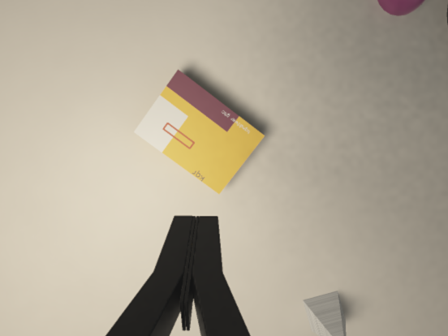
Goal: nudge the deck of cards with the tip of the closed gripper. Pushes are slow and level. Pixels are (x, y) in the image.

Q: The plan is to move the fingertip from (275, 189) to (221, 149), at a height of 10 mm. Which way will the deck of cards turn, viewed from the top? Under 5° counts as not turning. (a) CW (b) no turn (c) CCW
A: b
